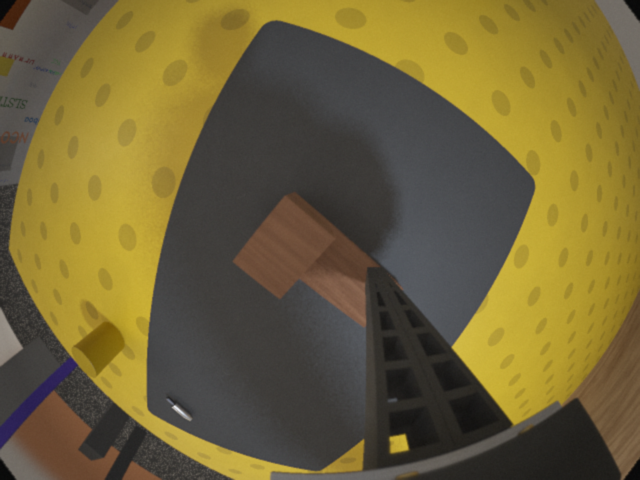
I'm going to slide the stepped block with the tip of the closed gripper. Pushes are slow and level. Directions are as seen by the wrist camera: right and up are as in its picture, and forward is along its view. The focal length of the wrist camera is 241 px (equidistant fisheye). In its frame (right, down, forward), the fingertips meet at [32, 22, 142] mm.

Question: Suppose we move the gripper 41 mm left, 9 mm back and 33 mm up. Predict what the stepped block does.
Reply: It slides, and turns counterclockwise by about 15° (seen from above).
